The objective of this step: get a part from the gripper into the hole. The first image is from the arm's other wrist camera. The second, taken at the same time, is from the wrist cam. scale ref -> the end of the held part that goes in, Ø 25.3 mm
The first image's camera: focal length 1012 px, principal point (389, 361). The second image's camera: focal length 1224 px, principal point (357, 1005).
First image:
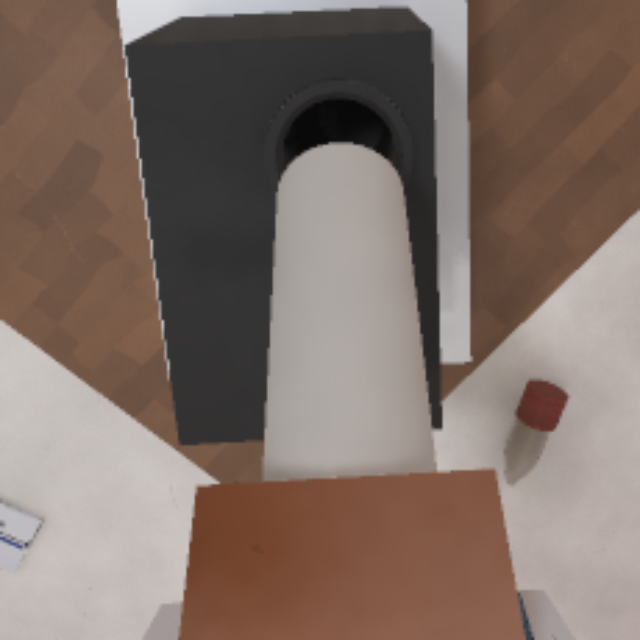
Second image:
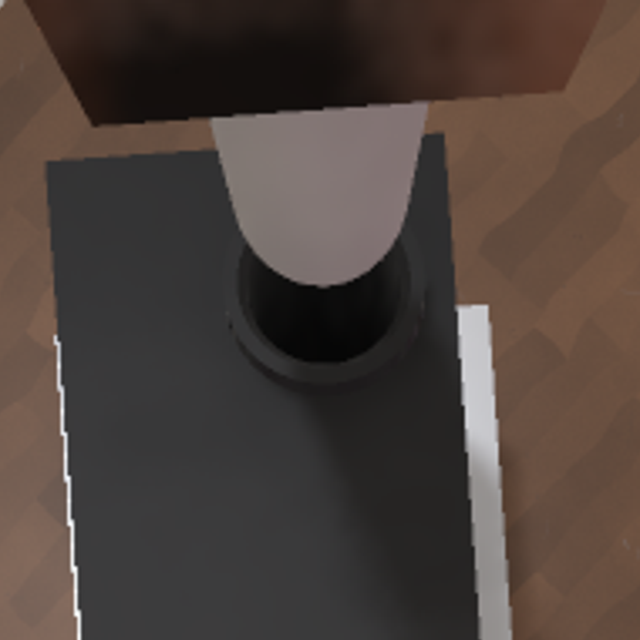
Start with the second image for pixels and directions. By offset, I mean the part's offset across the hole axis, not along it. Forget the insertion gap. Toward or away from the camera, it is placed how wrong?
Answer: Too much toward the camera
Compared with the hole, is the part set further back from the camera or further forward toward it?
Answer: Further forward
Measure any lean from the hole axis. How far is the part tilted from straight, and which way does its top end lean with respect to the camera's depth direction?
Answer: 19.1 degrees, top end toward the camera
